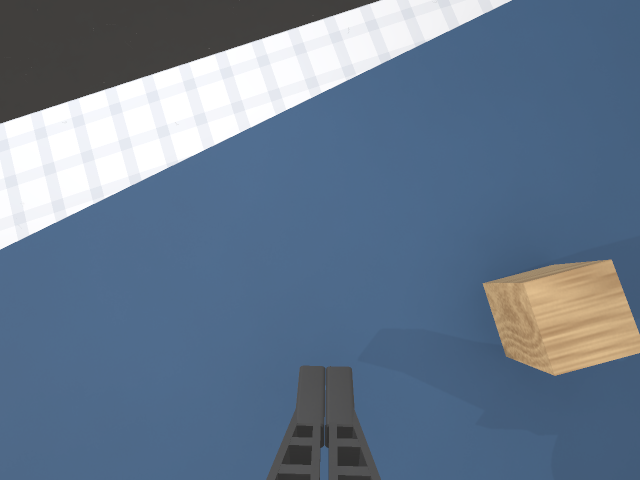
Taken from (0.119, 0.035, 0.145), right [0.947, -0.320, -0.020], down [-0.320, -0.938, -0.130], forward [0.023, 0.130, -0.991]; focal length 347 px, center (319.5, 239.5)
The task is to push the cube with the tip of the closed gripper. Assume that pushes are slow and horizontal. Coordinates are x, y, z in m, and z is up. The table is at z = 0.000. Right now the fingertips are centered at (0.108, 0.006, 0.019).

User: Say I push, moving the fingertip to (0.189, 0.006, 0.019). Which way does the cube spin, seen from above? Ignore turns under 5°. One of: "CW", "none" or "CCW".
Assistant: CW

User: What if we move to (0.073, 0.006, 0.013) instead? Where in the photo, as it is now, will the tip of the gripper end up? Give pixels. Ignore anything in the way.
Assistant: (233, 405)

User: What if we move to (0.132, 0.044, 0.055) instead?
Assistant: (364, 238)
